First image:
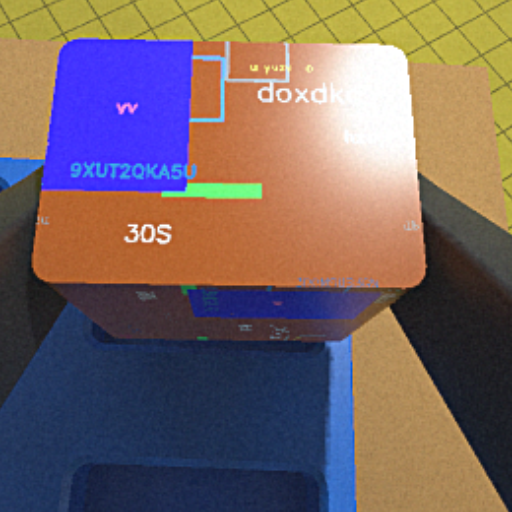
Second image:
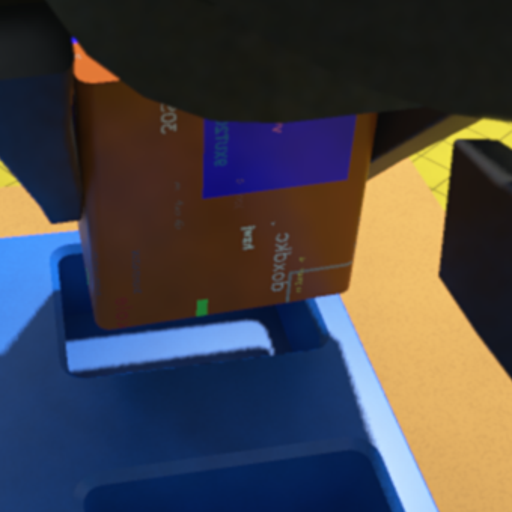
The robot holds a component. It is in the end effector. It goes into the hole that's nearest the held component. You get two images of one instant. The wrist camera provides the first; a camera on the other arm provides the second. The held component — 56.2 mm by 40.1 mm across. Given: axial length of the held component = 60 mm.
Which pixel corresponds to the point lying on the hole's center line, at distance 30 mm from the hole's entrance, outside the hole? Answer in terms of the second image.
(186, 193)
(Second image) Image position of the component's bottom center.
(207, 248)
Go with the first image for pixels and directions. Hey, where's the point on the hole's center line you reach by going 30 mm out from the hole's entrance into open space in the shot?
(209, 229)
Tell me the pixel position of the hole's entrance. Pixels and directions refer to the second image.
(183, 294)
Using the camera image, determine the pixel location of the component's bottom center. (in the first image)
(230, 254)
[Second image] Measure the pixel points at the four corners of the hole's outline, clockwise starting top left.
(55, 250), (277, 227), (325, 342), (69, 374)
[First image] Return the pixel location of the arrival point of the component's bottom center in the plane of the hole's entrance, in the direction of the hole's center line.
(228, 270)
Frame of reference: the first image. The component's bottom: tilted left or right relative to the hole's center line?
right
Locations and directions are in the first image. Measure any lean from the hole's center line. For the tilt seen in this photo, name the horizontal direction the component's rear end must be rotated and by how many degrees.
Right, 2°
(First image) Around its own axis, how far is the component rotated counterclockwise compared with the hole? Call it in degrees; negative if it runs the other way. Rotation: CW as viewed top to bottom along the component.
2
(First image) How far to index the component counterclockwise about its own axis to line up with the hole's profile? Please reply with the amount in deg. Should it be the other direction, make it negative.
-2
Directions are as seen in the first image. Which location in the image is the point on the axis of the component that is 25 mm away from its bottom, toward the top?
(230, 223)
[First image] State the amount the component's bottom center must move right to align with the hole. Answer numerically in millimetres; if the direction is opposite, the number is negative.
-5.1
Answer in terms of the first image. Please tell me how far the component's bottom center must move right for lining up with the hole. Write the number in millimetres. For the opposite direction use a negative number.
-5.1
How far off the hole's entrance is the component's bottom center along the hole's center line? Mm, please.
14.3 mm
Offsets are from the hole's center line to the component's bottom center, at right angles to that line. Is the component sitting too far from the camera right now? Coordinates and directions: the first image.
No
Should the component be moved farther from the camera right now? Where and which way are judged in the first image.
Yes
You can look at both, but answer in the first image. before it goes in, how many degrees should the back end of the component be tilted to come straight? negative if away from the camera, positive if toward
-2°
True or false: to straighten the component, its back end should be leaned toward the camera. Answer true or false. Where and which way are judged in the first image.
false
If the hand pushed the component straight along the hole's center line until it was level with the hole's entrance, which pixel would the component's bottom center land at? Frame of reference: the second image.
(205, 294)
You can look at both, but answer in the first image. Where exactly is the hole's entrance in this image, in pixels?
(209, 266)
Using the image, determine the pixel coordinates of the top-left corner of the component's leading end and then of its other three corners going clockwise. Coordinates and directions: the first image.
(119, 175), (342, 179), (350, 341), (105, 338)
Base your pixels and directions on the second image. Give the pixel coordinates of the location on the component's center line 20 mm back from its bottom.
(209, 179)
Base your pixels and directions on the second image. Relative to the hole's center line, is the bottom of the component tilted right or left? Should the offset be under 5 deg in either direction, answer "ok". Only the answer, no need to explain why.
ok
